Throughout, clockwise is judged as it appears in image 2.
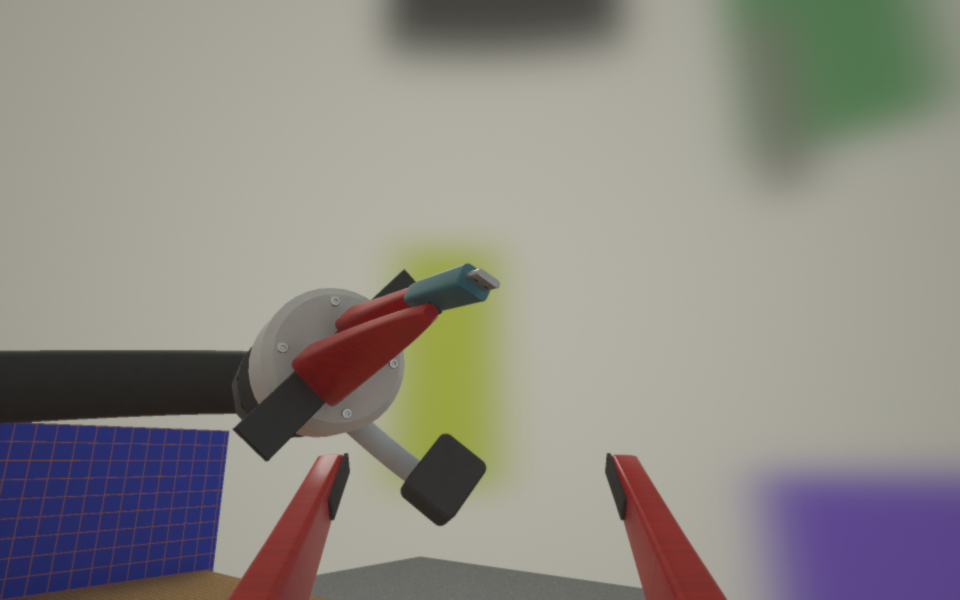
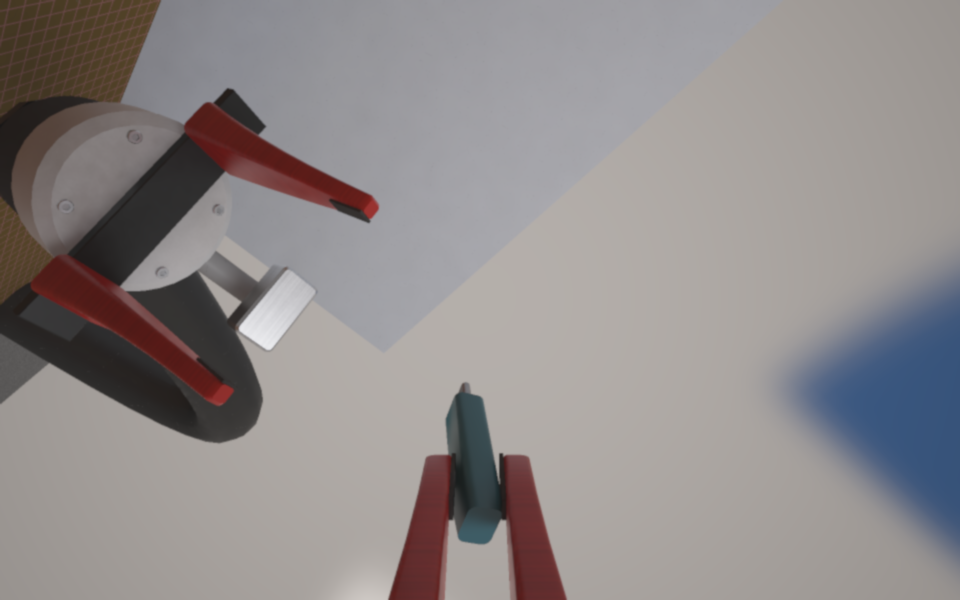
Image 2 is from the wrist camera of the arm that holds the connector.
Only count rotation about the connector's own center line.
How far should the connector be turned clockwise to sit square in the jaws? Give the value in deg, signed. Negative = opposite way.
-19

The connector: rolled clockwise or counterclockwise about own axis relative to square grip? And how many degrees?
19° clockwise

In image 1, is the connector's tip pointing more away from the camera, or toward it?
Toward
